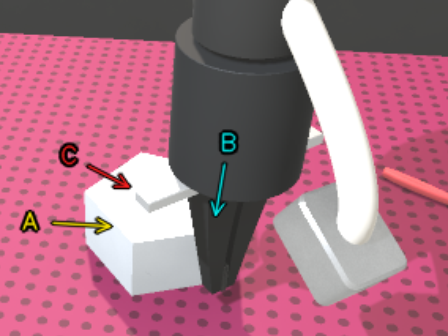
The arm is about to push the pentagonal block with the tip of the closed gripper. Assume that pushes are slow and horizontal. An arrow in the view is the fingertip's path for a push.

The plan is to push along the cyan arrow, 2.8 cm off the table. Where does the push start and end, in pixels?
From [224, 164] to [215, 215]

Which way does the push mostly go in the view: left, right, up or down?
down

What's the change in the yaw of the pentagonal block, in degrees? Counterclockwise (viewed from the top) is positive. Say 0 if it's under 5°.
-34
